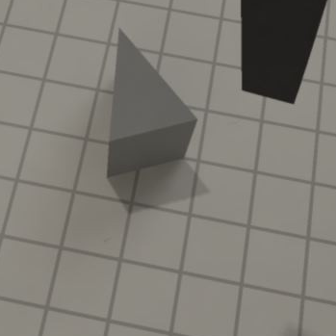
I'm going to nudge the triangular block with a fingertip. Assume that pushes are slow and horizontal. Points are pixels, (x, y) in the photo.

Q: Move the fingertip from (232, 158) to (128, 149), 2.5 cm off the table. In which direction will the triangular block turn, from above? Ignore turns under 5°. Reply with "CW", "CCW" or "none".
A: CW
